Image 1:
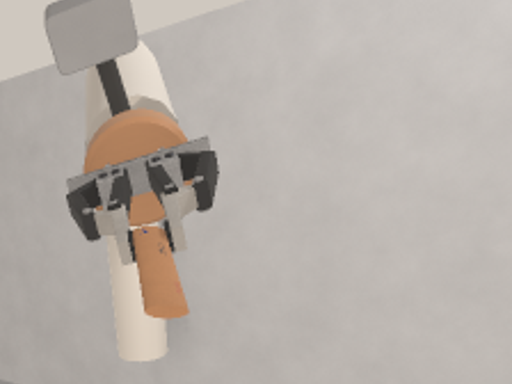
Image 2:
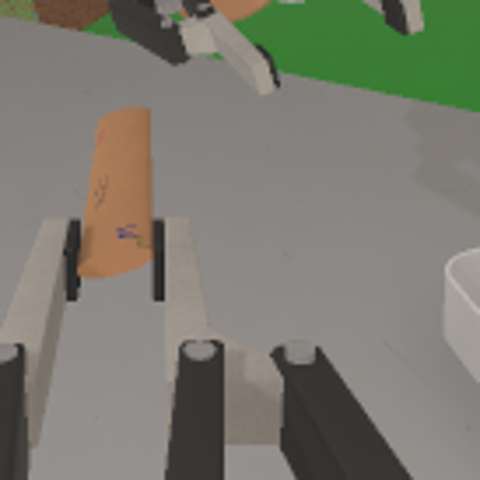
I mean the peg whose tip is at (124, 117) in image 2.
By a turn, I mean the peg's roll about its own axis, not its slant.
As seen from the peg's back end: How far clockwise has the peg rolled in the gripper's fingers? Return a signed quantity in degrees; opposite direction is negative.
-16
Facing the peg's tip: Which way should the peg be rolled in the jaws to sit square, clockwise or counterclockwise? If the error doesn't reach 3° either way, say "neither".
Counterclockwise
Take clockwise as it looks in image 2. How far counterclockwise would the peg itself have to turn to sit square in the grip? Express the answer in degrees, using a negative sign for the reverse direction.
-16
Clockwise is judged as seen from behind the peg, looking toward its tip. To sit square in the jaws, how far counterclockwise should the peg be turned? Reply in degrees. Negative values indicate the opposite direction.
-16
